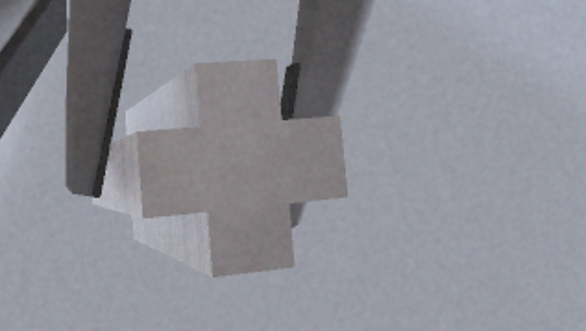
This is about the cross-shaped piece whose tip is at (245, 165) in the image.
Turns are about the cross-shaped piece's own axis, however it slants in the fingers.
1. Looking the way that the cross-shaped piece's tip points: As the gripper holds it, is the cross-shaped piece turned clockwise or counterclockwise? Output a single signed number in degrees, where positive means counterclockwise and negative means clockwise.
-15
